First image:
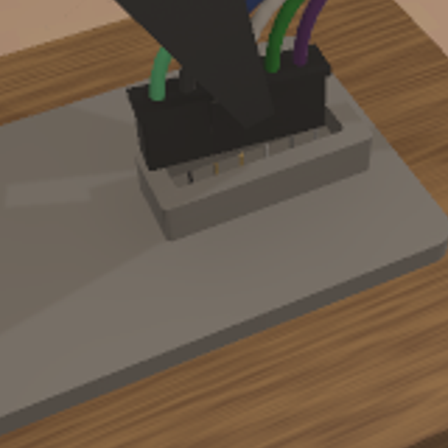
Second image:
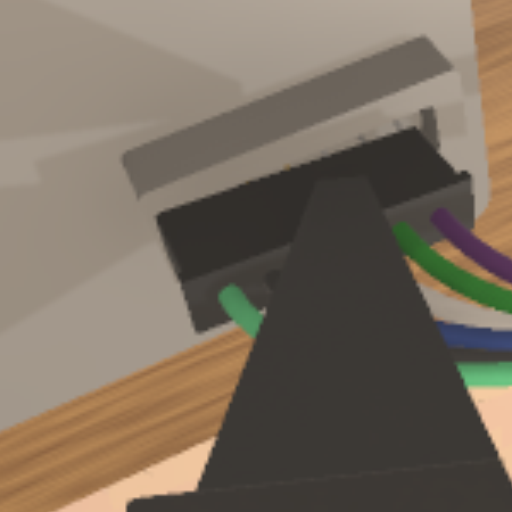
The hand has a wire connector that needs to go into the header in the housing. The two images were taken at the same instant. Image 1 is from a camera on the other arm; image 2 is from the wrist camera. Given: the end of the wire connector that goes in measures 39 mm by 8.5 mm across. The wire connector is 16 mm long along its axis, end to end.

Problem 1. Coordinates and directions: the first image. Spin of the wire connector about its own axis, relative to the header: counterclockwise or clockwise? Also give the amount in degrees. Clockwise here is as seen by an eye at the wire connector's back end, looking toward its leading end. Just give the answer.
5° clockwise
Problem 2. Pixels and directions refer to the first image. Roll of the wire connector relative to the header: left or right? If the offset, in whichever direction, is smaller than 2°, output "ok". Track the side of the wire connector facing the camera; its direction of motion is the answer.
Left
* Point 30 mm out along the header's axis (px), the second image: x=405, y=312
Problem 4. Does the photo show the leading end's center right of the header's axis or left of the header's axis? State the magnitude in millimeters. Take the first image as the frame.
4.5 mm left
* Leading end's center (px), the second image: x=294, y=190
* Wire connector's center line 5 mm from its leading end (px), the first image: x=231, y=119
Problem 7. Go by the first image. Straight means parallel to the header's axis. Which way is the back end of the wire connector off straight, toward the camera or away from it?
Away from the camera, by 3°.
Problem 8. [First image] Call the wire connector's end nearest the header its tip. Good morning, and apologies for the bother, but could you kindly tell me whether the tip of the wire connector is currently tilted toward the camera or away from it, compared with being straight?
Toward
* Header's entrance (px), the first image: x=254, y=145
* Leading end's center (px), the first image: x=232, y=136
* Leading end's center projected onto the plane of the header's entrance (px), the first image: x=233, y=145
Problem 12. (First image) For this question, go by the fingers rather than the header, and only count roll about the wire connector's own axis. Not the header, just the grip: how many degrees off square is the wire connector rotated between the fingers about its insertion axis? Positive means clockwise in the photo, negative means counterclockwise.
-2°
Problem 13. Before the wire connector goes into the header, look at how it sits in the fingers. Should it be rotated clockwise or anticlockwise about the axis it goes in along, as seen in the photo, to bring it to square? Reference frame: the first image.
It should be rotated clockwise.
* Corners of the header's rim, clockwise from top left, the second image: x=180, y=208, x=434, y=104, x=440, y=150, x=198, y=251
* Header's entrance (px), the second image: x=317, y=177
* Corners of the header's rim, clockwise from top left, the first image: x=161, y=160, x=326, y=104, x=345, y=129, x=176, y=188
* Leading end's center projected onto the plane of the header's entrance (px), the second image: x=288, y=179
